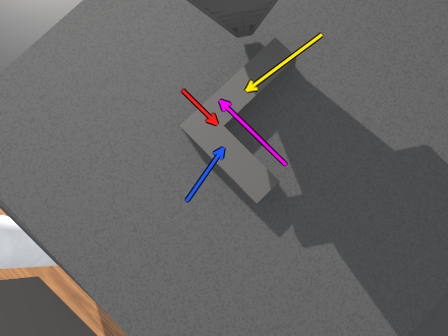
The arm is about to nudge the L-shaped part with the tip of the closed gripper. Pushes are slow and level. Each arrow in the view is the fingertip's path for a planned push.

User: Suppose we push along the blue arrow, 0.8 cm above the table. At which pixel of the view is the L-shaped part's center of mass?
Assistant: [240, 120]

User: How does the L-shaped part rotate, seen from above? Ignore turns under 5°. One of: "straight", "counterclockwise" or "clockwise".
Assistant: straight
